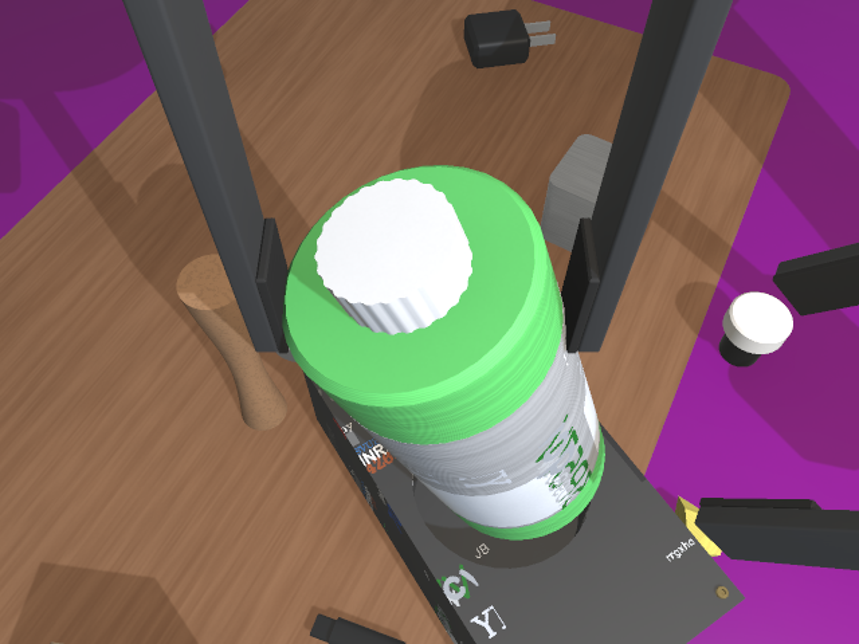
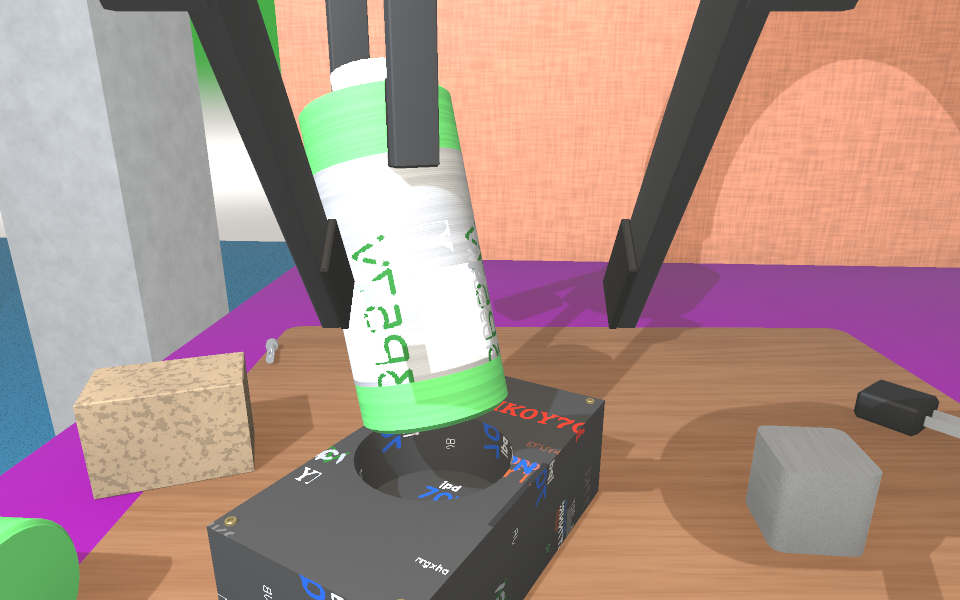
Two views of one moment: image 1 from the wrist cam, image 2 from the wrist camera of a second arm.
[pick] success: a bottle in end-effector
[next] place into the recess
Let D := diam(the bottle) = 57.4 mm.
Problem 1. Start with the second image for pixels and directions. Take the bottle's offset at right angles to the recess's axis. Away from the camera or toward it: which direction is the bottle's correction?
Away from the camera.
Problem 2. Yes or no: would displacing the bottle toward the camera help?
No
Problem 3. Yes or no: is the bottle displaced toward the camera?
Yes
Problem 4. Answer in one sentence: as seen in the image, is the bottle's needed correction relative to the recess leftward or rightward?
Its needed correction is leftward.
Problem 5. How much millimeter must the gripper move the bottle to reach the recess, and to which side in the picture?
1.5 mm to the left
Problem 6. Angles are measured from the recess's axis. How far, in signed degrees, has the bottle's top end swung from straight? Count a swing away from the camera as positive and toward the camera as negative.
+15°
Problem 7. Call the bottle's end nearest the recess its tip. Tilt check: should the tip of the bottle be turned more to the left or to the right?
left
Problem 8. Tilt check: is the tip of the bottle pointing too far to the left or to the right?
right
